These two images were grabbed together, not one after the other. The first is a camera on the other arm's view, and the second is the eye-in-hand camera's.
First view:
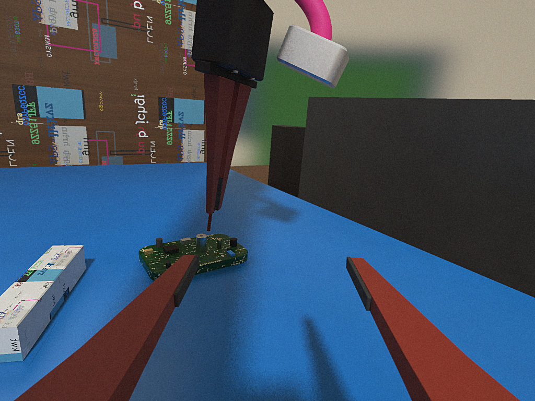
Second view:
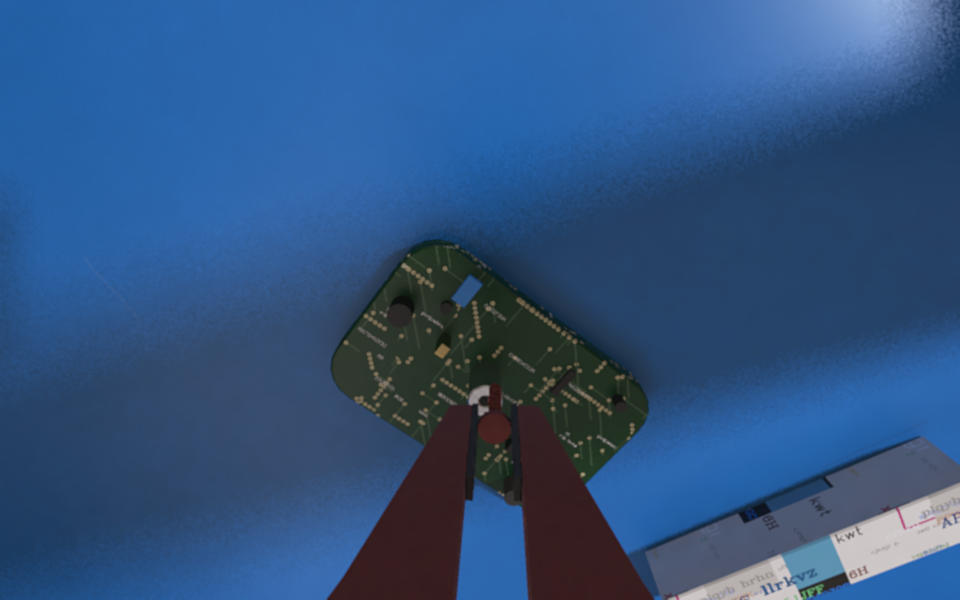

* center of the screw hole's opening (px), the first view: (201, 235)
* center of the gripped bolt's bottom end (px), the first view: (208, 230)
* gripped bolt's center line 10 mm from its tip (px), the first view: (209, 219)
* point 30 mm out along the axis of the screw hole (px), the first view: (202, 202)
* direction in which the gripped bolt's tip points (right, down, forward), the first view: [-0.17, 0.95, 0.27]
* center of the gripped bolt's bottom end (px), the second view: (495, 388)
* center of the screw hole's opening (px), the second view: (485, 401)
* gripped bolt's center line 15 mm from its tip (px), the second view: (494, 415)
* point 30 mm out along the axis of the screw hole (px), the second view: (486, 473)
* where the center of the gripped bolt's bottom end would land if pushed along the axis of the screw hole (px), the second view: (494, 375)
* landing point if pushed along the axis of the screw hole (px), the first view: (208, 238)
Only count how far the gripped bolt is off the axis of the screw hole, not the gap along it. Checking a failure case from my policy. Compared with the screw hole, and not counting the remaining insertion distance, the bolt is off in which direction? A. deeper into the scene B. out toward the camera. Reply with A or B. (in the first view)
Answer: B
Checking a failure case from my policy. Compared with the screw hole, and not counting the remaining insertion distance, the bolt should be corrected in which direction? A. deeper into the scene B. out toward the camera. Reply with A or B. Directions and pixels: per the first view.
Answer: A
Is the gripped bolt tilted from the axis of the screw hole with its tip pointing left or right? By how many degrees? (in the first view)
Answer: 5° left
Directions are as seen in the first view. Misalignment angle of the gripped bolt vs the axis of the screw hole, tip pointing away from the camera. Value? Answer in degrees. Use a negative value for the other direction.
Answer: 1
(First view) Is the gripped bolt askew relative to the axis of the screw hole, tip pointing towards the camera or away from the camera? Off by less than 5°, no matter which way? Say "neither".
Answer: neither
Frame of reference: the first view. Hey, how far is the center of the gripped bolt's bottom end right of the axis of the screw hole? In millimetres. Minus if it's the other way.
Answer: 5.9
